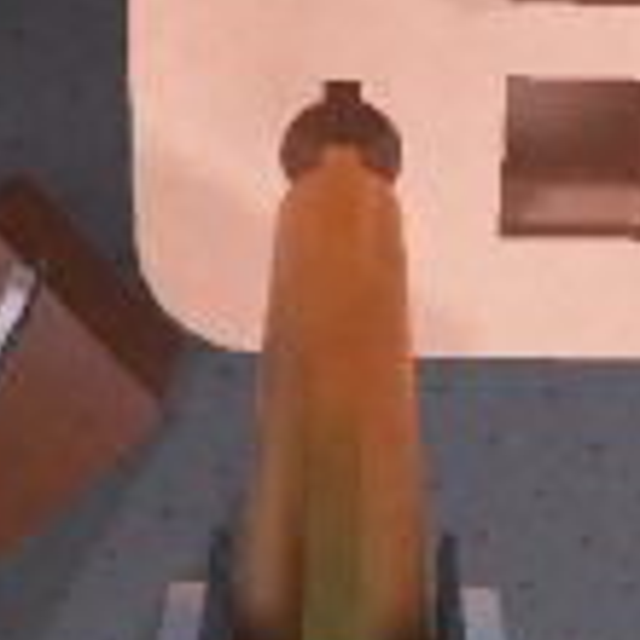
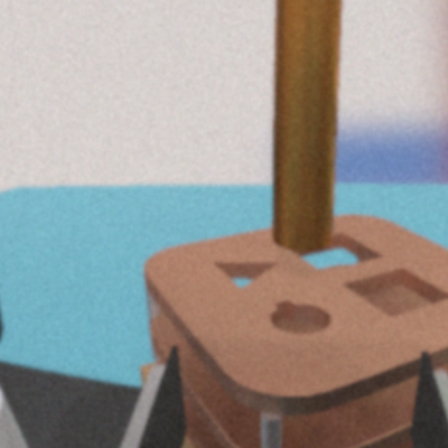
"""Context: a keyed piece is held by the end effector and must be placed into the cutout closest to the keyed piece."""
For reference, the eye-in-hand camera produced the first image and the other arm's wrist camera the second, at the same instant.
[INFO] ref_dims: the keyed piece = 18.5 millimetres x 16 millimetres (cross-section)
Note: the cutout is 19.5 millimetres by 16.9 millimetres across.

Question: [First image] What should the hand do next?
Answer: It's lined up and straight, so slide it straight in.
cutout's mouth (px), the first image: (341, 155)
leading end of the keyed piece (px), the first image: (340, 224)
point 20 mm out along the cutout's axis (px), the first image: (340, 212)
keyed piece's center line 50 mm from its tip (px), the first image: (335, 429)
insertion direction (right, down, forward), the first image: [-0.02, -0.37, 0.93]
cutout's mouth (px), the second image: (300, 318)
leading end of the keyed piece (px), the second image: (302, 238)
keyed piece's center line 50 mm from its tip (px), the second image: (307, 43)
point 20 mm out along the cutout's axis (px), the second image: (302, 251)
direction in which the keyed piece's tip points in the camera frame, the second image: [-0.03, 0.94, 0.34]
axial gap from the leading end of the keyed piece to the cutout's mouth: 23.6 mm
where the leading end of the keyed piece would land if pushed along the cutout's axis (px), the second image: (300, 318)
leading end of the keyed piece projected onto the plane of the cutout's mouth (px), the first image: (341, 155)
